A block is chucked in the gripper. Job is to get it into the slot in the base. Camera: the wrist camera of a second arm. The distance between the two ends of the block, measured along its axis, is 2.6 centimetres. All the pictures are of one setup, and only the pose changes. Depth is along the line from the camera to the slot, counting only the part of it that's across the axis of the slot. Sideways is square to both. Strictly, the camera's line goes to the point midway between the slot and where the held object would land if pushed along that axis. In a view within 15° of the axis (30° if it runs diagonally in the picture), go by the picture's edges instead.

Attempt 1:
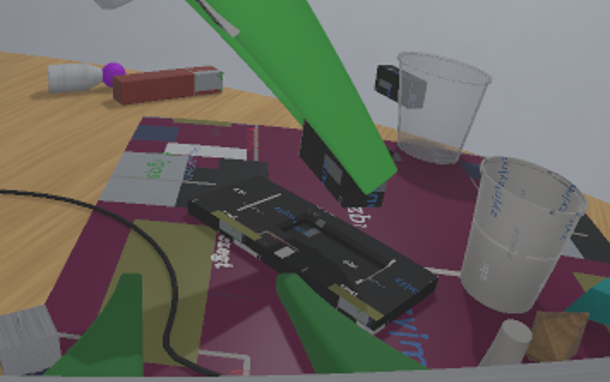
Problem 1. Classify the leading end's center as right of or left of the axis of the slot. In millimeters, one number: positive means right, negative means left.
-3.4

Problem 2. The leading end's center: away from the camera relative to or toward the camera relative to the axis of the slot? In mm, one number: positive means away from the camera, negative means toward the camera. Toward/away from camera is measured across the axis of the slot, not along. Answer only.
4.0

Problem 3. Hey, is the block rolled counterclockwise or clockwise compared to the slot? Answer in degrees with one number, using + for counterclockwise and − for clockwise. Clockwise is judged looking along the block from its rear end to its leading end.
-27

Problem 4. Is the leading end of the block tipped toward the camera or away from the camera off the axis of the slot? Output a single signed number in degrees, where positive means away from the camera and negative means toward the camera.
0

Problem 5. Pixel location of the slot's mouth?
[333, 243]

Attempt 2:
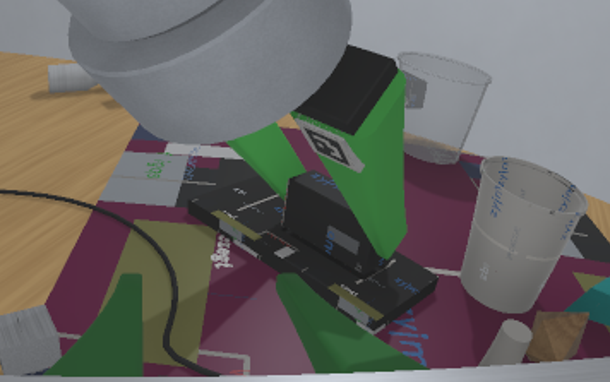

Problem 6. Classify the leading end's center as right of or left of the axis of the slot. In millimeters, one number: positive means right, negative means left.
0.0

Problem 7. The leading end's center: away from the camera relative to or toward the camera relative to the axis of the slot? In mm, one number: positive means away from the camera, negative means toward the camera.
0.0

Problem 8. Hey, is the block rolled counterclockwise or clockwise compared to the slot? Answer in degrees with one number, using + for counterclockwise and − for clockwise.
0

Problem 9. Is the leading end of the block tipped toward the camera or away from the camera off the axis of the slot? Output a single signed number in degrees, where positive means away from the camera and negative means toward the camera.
0

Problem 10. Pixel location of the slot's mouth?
[333, 243]

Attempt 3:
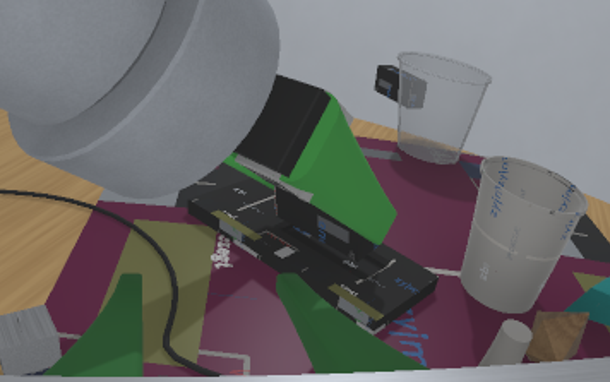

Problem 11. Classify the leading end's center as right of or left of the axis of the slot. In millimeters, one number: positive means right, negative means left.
-3.6

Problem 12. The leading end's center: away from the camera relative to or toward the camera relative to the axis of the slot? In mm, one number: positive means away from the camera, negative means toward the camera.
1.9

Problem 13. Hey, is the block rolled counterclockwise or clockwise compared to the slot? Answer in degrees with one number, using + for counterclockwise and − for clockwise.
0

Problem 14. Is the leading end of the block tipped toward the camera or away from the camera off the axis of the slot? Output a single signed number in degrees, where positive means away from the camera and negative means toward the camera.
9

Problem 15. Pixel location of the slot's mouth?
[333, 243]

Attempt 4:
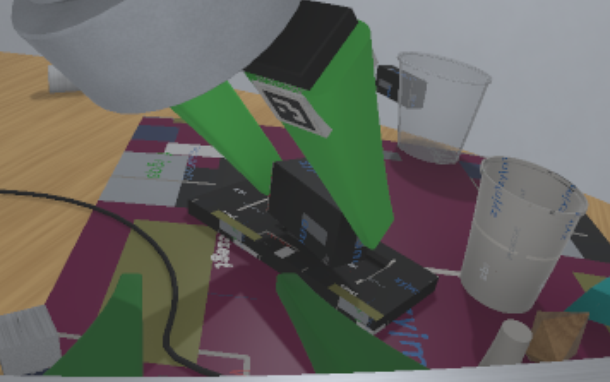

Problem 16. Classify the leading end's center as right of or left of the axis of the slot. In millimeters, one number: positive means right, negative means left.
-9.5

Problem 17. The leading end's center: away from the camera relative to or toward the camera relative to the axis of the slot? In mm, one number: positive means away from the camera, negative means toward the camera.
-13.0

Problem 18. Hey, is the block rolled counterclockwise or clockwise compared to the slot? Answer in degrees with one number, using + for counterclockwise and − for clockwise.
-14

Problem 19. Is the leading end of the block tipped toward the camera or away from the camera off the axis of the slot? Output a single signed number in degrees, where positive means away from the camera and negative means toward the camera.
-1

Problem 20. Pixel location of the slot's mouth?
[333, 243]

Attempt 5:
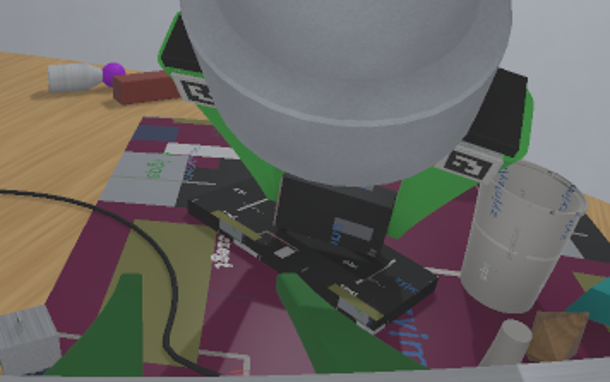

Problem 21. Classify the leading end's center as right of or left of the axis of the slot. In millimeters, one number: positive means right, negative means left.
-2.7

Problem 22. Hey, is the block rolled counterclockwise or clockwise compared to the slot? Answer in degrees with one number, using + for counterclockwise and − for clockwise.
28

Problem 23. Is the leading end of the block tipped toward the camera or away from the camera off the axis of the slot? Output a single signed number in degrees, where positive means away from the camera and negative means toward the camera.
1

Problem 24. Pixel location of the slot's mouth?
[333, 243]
